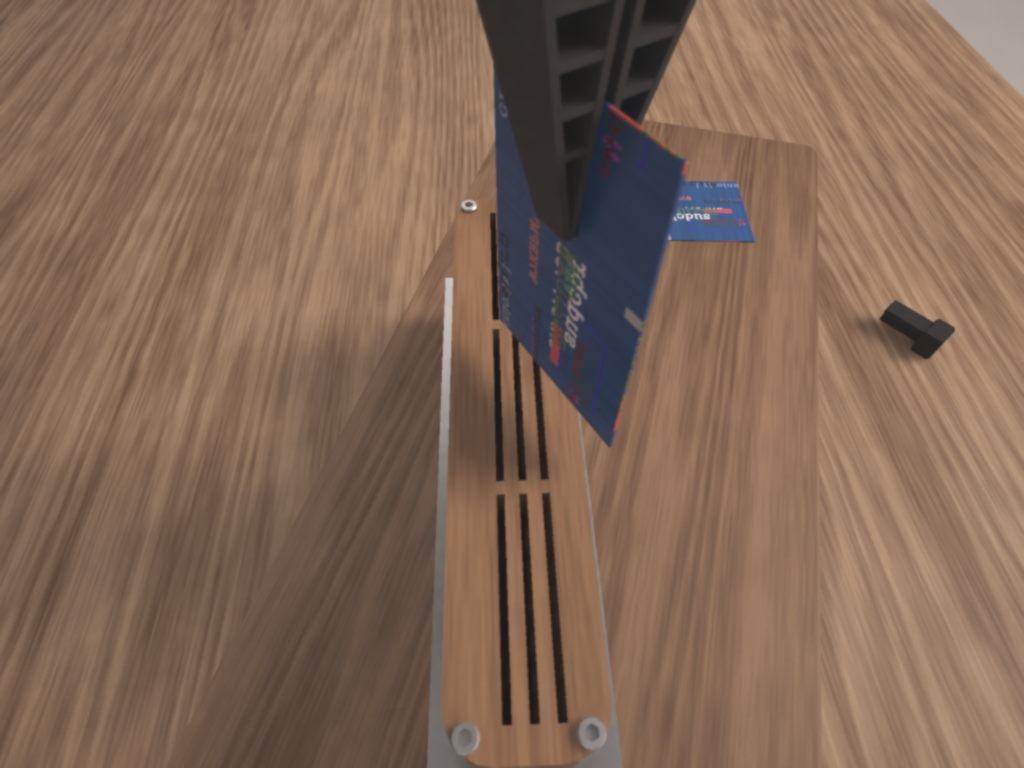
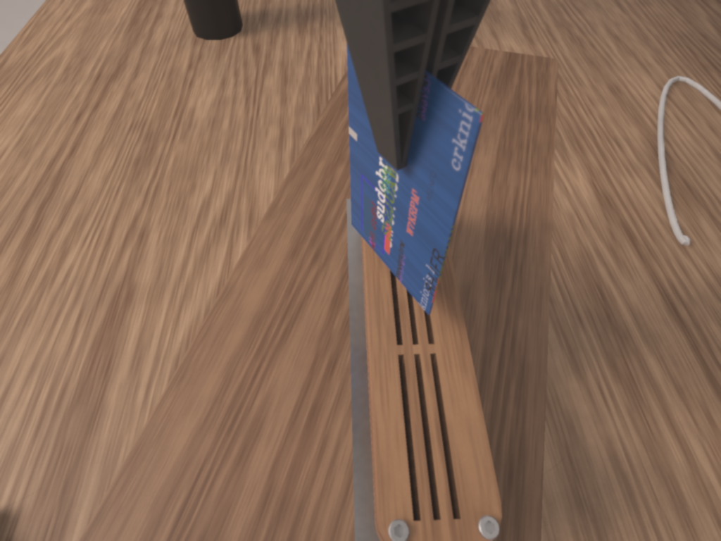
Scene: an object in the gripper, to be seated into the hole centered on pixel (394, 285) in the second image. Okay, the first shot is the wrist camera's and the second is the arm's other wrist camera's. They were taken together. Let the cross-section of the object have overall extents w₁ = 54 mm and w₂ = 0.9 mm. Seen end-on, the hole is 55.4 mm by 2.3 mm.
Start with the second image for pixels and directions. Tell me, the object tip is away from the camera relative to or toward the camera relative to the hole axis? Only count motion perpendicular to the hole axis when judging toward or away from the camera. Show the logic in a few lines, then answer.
The second image: tip at (387, 266), hole at (394, 285)
The first image: tip at (551, 378), hole at (538, 397)
Let g be the gap along the axis, d the offset away from the second image's camera, and s the offset to the right in the second image
s ≈ -3.4 mm
In the second image it looks 7.6 mm out along the axis: 0.55 g + 0.83 d + 0.01 s = 7.6
In the first image it looks 5.6 mm out along the axis: 0.56 g - 0.83 d + 0.04 s = 5.6
Solving: g = 12.0 mm, d = 1.2 mm
Answer: away
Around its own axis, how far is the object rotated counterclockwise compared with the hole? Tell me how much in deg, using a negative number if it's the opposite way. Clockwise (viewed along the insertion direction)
+31
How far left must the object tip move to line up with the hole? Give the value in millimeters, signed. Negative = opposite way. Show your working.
Tip at (387, 266), hole at (394, 285)
Gap along the axis ≈ 12.0 mm
Pushed straight in, it lands at (386, 282)
Its miss has a component of 7.9 px left
Scale that way ≈ 2.34 px/mm
Offset = 7.9 / 2.34 = 3.4 mm
Answer: -3.4
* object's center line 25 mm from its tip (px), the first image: (556, 320)
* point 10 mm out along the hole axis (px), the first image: (539, 377)
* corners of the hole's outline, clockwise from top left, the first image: (530, 328), (536, 328), (548, 479), (540, 479)
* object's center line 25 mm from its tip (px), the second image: (391, 225)
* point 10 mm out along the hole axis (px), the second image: (395, 272)
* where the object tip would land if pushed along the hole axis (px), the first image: (549, 401)
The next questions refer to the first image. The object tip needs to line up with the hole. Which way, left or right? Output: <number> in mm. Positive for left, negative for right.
+3.3
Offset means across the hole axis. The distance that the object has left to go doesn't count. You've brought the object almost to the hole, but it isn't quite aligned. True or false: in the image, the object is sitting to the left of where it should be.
False
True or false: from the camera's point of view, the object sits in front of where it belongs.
True
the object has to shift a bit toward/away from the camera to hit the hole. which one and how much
away, 1.4 mm
